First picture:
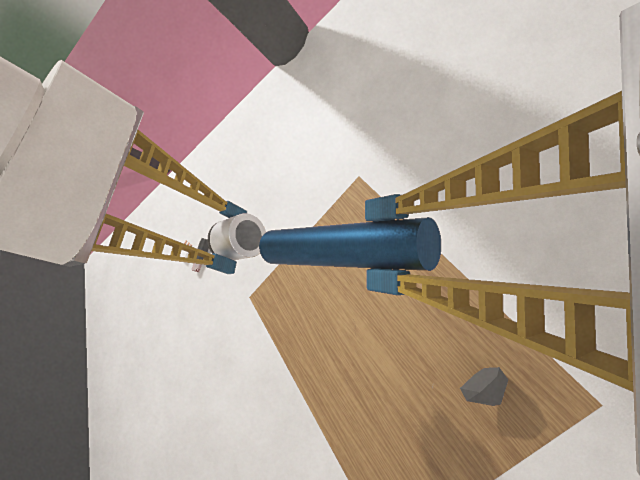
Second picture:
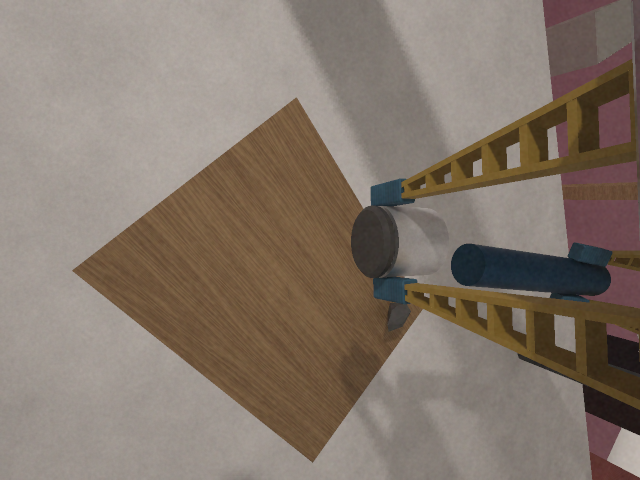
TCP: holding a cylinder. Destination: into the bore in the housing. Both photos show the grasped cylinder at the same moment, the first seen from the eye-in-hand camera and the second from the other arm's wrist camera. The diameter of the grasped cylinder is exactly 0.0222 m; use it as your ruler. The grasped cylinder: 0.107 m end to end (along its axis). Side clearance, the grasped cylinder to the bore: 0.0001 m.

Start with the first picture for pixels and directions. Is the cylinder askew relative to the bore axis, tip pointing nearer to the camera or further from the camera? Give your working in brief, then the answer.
If it were straight, the cylinder would be seen about 39° from end-on
It's seen about 37° from end-on
Its back end leans 39 - 37 = 2° nearer to the camera, so its tip points further from the camera
Answer: further
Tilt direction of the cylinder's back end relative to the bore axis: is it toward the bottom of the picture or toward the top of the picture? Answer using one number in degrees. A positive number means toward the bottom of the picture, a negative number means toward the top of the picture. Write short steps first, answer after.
Tip at [273, 247]
50 mm back along its center line: [329, 245]
If it were straight, that would be at [331, 235]
The difference has a component of 9.5 px toward the bottom of the picture
At about 1.85 px/mm, that's 9.5 / 1.85 = 5.1 mm
Its back end leans asin(5.1 / 50) = 6° that way, so its tip points toward the top of the picture
Answer: +6
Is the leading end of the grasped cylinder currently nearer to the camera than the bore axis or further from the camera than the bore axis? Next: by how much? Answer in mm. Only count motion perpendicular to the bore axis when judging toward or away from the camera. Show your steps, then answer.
The first picture: tip at [273, 247], bore at [248, 235]
The second picture: tip at [467, 264], bore at [424, 241]
Let g be the gap along the axis, d the offset away from the first picture's camera, and s the offset downward in the first picture
s ≈ 11.5 mm
In the first picture it looks 13.0 mm out along the axis: 0.58 g + 0.81 d - 0.03 s = 13.0
In the second picture it looks 20.9 mm out along the axis: 0.76 g - 0.57 d - 0.31 s = 20.9
Solving: g = 29.0 mm, d = -4.3 mm
Answer: 4.3 mm nearer
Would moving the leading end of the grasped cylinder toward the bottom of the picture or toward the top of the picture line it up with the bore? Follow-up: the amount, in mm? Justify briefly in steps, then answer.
Tip at [273, 247], bore at [248, 235]
Gap along the axis ≈ 29.0 mm
Pushed straight in, it lands at [247, 252]
Its miss has a component of 16.1 px toward the bottom of the picture
Scale that way ≈ 1.4 px/mm
Offset = 16.1 / 1.4 = 11.5 mm
Answer: 11.5 mm up
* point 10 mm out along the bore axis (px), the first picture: [257, 233]
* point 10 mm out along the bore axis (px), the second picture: [440, 241]
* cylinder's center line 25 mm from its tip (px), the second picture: [500, 268]
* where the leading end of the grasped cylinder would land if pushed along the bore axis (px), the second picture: [422, 266]
